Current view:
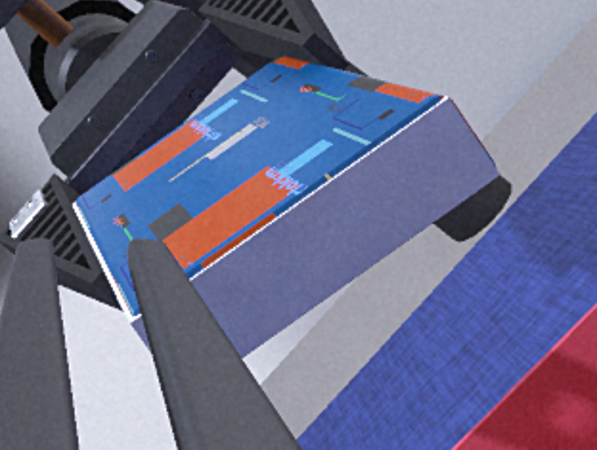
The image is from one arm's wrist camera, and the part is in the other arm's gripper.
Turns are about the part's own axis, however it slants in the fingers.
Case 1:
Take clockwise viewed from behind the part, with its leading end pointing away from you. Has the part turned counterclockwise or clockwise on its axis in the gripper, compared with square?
Counterclockwise

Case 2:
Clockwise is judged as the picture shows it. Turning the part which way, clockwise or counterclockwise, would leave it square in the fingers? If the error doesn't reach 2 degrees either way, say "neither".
Counterclockwise

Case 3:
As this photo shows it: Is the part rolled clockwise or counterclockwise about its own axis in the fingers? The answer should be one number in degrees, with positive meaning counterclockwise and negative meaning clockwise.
-14
